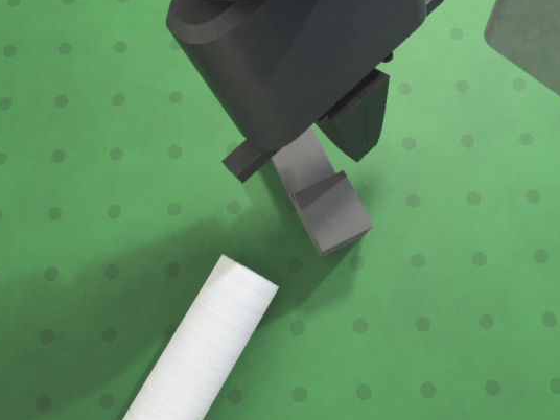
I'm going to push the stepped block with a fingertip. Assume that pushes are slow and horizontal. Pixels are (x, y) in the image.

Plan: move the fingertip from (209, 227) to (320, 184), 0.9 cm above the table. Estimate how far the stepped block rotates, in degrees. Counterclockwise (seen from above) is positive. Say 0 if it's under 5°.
-37
